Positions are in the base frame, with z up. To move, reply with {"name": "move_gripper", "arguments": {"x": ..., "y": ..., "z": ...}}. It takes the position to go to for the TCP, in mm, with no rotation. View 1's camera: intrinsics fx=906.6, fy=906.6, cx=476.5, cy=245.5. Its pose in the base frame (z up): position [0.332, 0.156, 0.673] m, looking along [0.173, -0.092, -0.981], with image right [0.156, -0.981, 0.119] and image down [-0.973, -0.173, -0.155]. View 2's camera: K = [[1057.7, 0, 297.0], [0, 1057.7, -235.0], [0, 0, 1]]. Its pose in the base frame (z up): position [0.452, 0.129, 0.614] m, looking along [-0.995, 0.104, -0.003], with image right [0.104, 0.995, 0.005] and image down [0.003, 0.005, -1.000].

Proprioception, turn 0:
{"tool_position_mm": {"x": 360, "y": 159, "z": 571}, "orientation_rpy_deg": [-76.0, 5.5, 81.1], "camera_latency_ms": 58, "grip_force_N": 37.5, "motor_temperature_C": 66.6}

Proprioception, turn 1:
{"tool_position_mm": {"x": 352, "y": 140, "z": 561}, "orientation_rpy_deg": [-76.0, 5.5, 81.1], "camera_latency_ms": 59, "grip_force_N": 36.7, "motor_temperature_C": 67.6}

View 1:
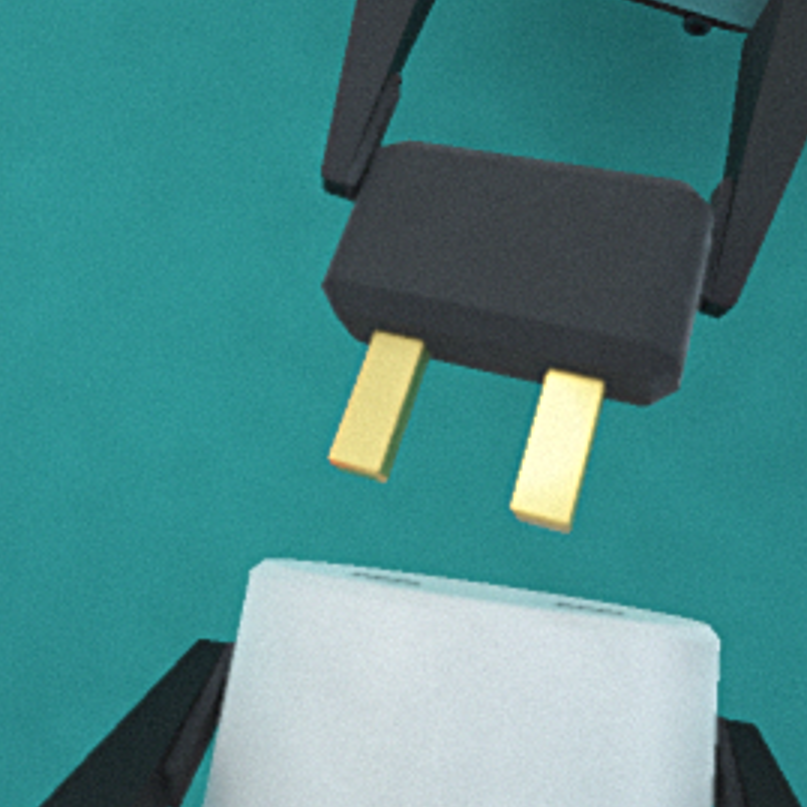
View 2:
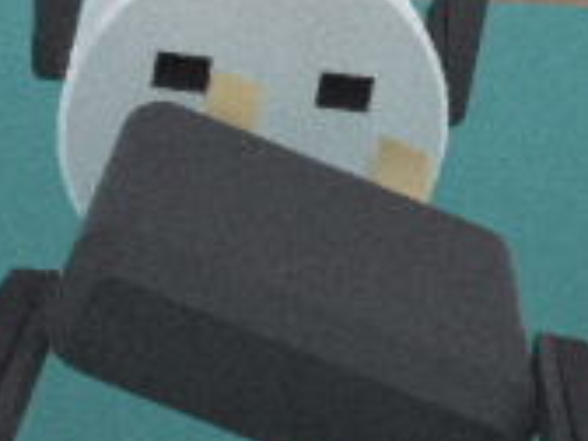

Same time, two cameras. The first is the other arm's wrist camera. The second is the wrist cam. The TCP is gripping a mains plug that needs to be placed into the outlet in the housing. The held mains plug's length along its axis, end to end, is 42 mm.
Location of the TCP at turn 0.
{"x": 360, "y": 159, "z": 571}
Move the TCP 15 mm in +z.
{"name": "move_gripper", "arguments": {"x": 352, "y": 140, "z": 576}}
